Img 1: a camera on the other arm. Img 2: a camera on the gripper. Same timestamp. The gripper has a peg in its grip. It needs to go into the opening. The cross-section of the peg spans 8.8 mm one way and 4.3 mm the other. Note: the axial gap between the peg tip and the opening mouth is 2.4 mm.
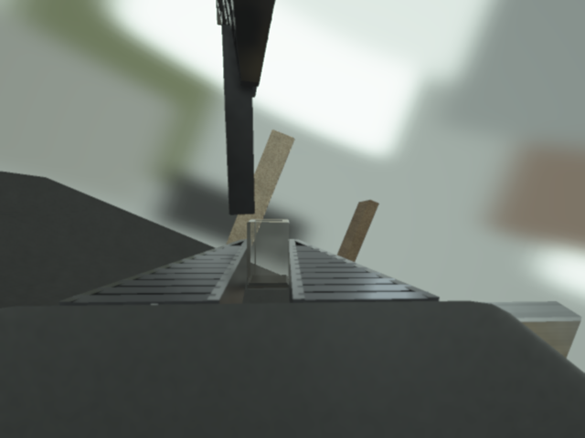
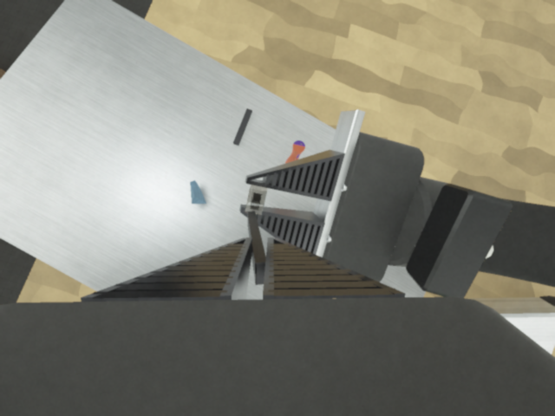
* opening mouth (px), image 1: (268,220)
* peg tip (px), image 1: (241,213)
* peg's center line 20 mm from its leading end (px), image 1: (240,156)
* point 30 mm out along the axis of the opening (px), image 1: (268,134)
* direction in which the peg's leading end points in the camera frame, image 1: [-0.02, 0.97, 0.23]
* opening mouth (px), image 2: (255,201)
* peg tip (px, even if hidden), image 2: (251,218)
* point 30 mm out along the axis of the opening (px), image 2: (251,217)
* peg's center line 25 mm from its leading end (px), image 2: (254,236)
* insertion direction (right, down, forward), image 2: [-0.04, -0.26, 0.97]
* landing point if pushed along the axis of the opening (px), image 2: (251,217)
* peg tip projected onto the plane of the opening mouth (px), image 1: (241,220)
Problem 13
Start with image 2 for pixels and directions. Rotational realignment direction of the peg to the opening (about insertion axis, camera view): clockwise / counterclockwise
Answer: clockwise
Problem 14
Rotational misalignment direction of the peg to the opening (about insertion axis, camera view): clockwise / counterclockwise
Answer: counterclockwise
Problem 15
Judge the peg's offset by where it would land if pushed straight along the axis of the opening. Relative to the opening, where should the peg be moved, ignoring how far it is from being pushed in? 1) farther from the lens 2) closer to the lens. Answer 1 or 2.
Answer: 2
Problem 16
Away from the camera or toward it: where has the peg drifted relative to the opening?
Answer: Away from it
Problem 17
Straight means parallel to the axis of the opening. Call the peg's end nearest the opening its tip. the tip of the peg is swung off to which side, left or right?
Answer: left
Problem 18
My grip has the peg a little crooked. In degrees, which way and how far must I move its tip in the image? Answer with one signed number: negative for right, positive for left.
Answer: -8.2°
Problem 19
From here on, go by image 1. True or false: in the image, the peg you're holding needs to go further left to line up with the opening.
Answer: False
